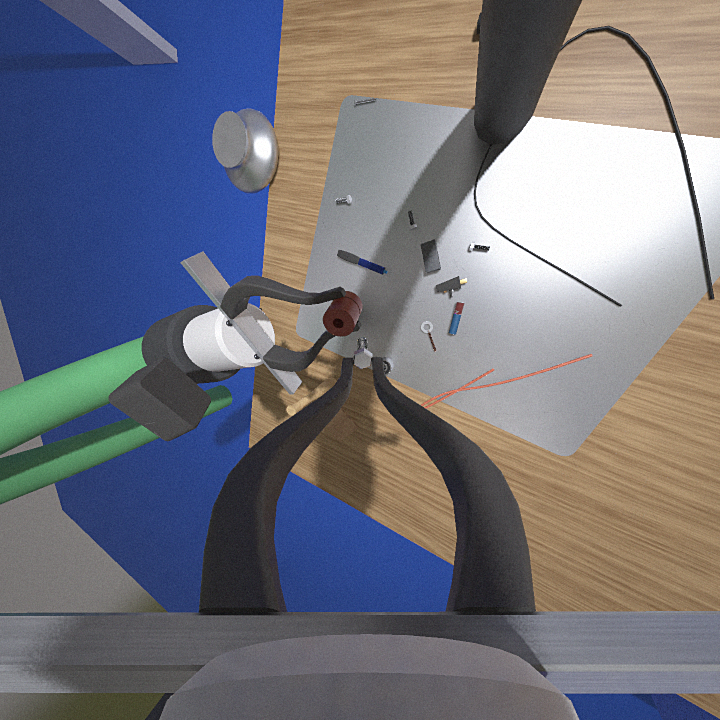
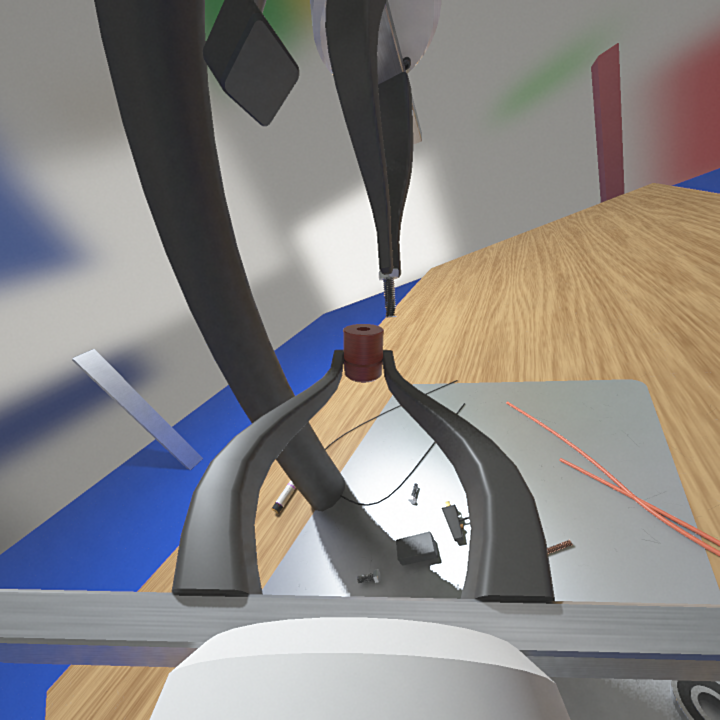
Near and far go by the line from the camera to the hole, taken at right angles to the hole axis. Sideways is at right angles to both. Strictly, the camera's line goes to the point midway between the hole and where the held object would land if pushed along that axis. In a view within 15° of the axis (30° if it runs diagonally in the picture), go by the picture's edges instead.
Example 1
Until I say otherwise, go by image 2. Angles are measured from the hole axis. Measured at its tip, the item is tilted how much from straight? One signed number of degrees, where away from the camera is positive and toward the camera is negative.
-15.3°

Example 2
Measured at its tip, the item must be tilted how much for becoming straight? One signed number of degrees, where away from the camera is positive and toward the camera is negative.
+15.3°

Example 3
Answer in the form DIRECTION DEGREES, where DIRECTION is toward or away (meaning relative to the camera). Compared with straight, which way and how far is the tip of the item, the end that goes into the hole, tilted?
toward 15.3

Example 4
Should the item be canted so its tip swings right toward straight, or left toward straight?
Left

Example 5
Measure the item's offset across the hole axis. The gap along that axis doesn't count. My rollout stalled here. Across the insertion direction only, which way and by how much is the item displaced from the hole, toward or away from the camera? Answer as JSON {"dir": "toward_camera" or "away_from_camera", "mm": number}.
{"dir": "away_from_camera", "mm": 11}

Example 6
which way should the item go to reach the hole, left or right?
left

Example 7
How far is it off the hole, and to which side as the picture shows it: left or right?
13 mm to the right
